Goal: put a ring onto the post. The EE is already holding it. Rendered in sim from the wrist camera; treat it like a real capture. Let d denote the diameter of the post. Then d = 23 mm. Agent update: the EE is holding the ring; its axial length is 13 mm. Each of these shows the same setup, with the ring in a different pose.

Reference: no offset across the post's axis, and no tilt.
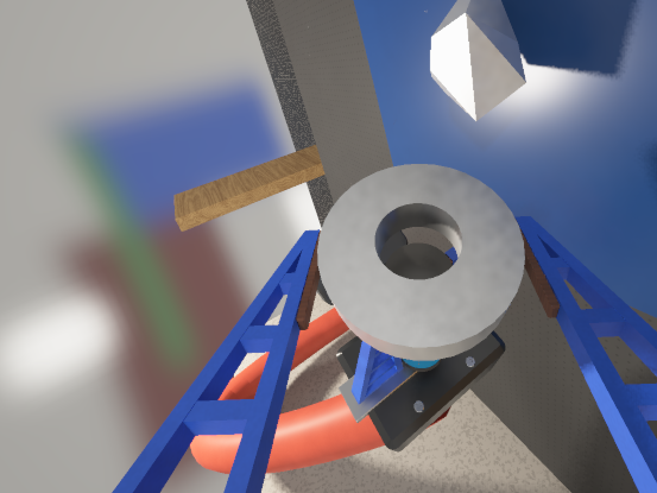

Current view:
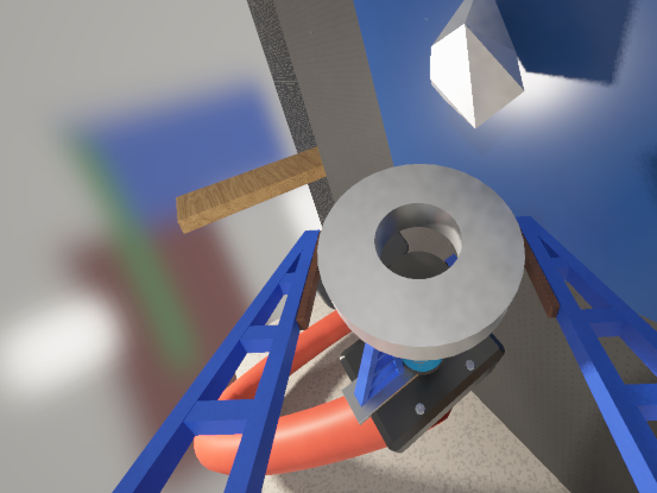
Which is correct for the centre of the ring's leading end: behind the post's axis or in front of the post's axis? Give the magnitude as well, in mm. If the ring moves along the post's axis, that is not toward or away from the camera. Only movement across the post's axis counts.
0.0 mm
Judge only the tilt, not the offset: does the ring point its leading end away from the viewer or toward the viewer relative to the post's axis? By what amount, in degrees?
0°
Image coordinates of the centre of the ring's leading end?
[418, 260]
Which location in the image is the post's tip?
[418, 281]
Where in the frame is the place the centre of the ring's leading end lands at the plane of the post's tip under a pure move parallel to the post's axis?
[419, 281]

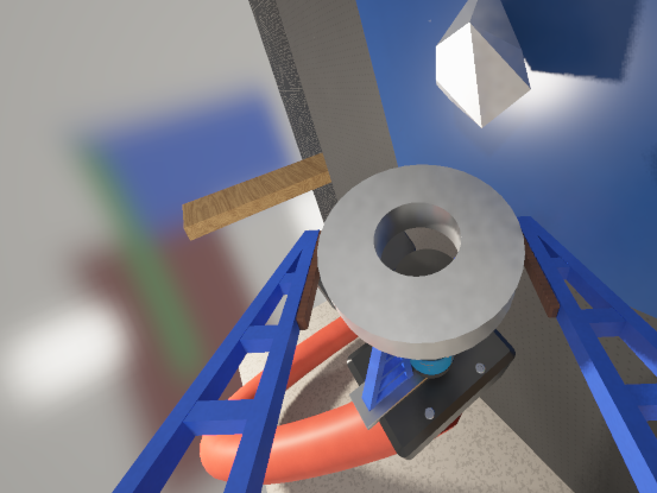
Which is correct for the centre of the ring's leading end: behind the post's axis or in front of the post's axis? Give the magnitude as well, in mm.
0.1 mm behind
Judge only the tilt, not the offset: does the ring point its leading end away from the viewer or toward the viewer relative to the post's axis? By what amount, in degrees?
2° toward
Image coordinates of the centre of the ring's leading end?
[419, 260]
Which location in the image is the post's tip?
[427, 279]
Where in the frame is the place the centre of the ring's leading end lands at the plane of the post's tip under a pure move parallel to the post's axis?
[420, 279]

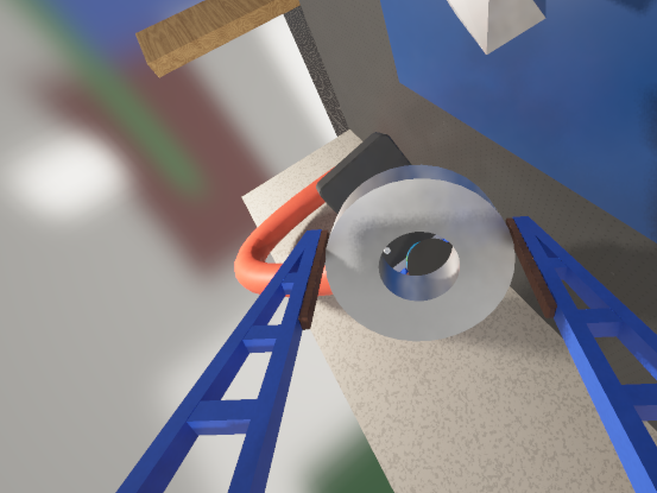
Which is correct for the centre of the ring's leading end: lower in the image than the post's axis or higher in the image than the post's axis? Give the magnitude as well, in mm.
7.8 mm higher
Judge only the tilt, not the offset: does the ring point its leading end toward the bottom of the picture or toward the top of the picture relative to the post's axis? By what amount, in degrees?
31° up
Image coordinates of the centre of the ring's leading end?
[416, 245]
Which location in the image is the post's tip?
[433, 264]
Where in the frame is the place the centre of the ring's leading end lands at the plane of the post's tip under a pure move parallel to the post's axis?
[414, 246]

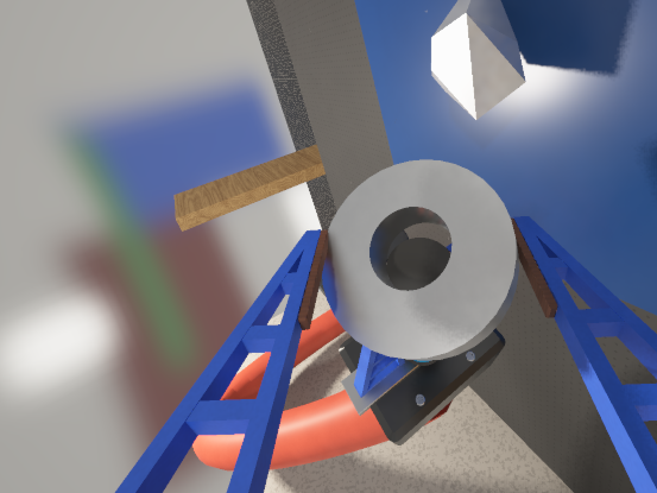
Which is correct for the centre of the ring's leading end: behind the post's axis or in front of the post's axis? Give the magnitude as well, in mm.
2.1 mm in front
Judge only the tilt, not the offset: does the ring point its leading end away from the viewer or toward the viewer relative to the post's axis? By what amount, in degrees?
11° away
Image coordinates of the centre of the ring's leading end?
[422, 259]
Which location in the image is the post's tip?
[420, 267]
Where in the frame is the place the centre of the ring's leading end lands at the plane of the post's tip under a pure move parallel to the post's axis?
[422, 273]

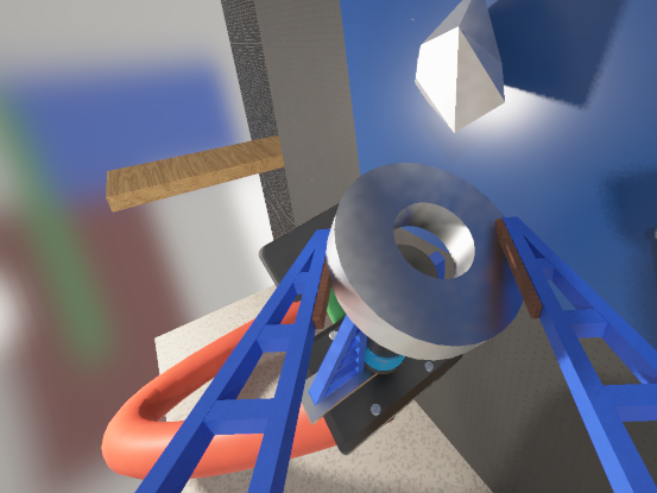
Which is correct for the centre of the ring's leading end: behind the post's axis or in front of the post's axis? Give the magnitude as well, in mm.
1.1 mm behind
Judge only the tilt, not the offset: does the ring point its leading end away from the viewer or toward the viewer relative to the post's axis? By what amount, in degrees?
4° toward
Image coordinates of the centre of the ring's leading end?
[417, 259]
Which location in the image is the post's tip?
[403, 275]
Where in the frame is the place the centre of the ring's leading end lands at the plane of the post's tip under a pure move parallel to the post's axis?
[412, 275]

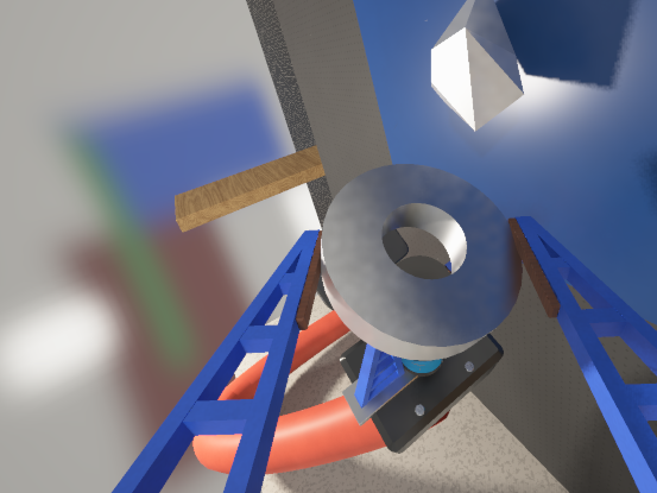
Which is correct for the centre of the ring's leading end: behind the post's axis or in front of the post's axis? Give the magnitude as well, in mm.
0.6 mm behind
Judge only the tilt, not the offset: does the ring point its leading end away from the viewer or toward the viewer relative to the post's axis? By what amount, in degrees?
1° toward
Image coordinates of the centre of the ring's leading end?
[413, 260]
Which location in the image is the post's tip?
[419, 286]
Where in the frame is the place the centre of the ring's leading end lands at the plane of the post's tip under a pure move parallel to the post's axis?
[414, 284]

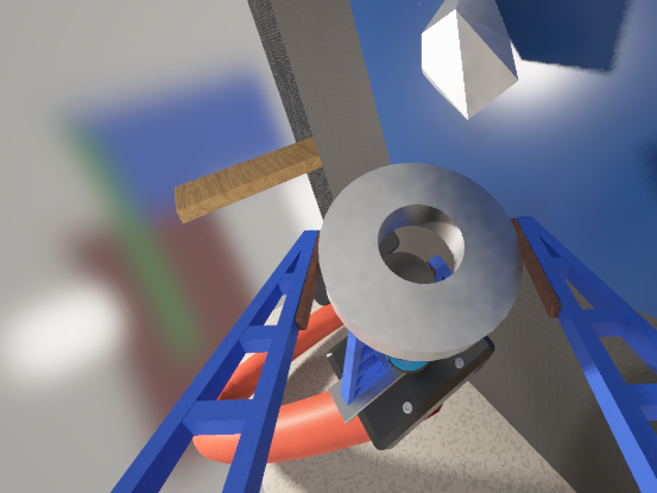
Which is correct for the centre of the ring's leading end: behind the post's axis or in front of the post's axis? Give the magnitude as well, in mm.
3.3 mm behind
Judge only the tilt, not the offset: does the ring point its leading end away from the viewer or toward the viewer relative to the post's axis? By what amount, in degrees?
3° away
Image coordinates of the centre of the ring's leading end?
[414, 260]
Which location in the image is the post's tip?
[399, 284]
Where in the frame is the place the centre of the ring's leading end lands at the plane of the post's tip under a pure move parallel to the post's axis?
[415, 273]
